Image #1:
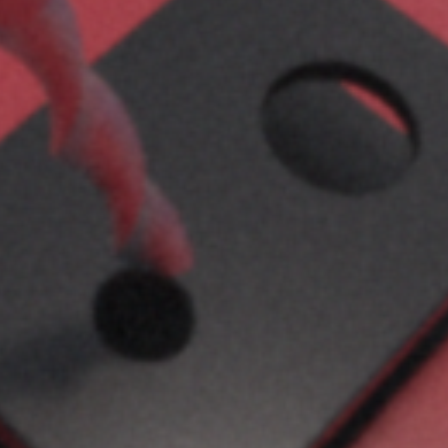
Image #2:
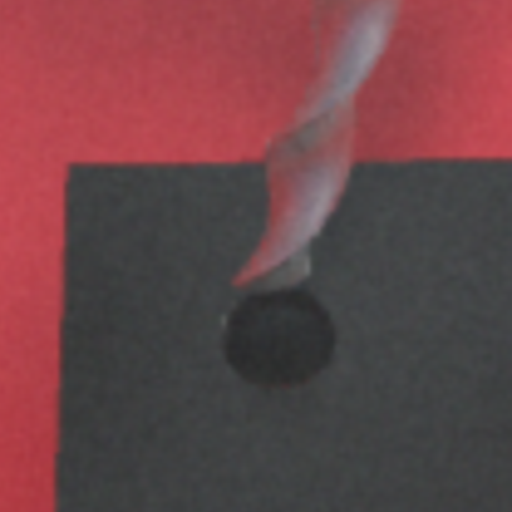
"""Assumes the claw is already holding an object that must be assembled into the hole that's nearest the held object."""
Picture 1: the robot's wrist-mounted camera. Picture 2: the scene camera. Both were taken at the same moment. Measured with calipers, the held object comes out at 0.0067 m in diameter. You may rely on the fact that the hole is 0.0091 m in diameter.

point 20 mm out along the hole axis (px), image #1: [169, 201]
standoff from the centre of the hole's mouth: 10.5 mm
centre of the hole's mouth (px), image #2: [278, 335]
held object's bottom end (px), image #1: [156, 257]
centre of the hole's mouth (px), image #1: [143, 313]
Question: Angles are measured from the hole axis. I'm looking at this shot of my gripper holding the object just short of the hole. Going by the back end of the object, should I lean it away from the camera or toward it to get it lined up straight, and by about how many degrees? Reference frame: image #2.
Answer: Toward the camera, 13°
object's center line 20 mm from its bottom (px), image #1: [92, 139]
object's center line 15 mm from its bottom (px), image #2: [312, 143]
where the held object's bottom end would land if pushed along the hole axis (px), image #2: [278, 335]
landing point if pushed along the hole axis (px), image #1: [143, 313]
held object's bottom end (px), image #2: [271, 275]
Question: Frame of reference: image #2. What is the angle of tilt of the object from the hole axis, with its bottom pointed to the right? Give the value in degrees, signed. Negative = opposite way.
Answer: -16
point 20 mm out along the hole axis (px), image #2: [265, 217]
